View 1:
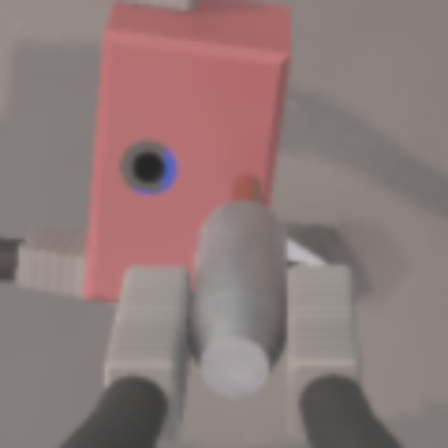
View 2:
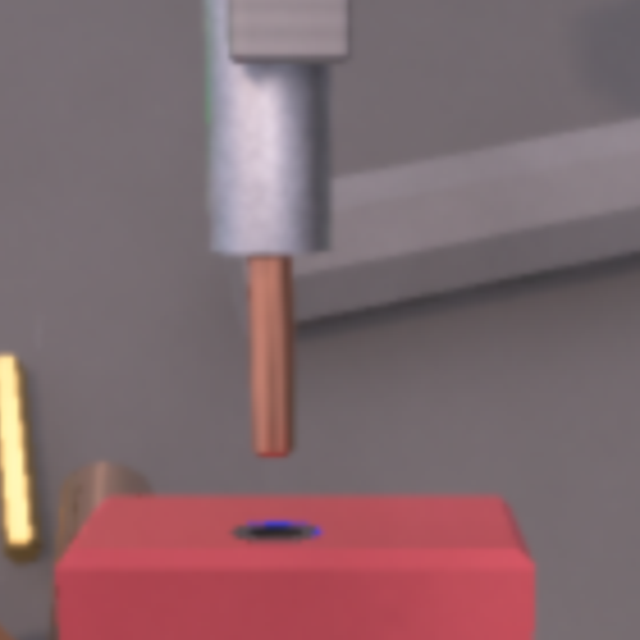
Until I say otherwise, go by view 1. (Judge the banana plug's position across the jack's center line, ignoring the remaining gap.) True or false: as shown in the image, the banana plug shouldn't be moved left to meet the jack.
False
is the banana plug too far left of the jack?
no
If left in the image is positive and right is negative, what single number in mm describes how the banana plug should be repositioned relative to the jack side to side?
+13 mm
